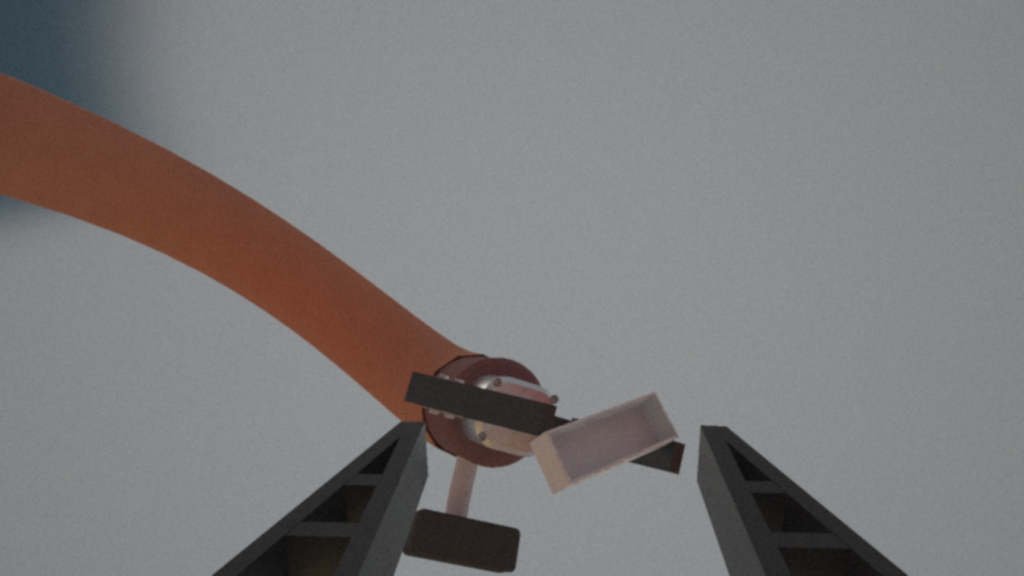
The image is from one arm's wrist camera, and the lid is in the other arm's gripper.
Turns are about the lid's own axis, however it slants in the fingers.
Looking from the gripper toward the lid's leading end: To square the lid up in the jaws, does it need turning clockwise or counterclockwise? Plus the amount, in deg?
32° counterclockwise
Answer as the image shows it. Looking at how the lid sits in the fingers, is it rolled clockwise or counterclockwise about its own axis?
counterclockwise
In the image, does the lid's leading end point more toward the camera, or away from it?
toward
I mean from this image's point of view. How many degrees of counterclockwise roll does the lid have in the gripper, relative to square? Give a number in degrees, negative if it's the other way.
32
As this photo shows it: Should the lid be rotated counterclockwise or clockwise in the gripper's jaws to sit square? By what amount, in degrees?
32° clockwise
